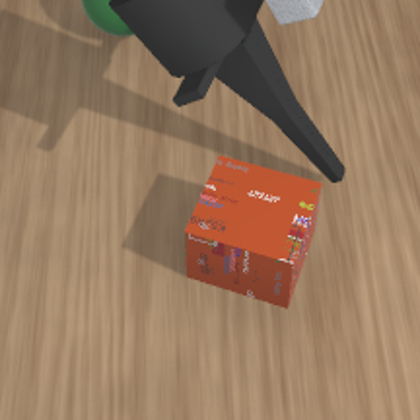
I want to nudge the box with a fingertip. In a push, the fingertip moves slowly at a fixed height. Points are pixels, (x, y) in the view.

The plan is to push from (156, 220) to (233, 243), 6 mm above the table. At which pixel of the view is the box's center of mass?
(253, 231)

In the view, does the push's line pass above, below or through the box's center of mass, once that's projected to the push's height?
Through it

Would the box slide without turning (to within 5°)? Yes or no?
Yes
